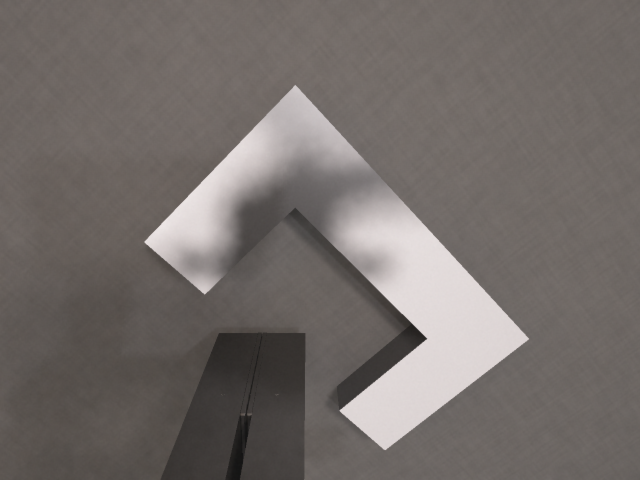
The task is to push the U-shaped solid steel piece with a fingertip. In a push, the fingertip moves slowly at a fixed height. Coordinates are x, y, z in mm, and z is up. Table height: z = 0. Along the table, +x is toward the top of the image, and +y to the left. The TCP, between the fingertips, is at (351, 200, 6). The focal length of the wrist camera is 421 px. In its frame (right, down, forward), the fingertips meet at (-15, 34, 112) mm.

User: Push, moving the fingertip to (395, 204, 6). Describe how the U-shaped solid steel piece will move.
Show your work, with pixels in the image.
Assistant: The push goes from (263, 368) to (236, 204).
In the image, it goes mostly up.
The center of mass is at (359, 271).
The push's line passes left of the center of mass.
Pushing up, left of the center of mass, turns it clockwise.
Answer: It slides, and turns clockwise by about 30° (seen from above).

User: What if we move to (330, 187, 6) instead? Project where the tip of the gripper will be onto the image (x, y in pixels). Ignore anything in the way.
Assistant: (312, 431)

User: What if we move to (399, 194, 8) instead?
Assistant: (277, 187)
